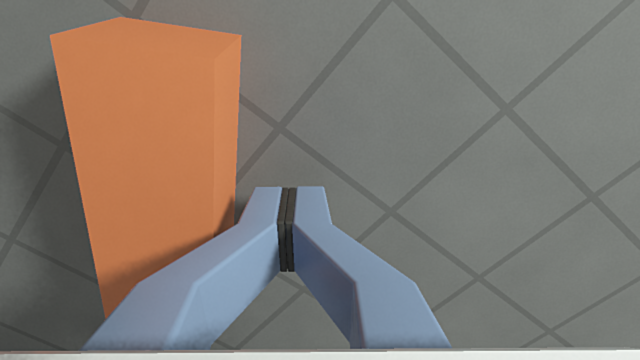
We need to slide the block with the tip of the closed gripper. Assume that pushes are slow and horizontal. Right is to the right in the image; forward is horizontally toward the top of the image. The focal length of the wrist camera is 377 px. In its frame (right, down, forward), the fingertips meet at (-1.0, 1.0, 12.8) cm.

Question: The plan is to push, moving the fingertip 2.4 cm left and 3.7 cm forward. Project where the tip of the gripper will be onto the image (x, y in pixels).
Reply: (204, 105)

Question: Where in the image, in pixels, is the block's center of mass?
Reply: (170, 190)

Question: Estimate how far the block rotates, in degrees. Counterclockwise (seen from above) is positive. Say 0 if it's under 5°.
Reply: 21
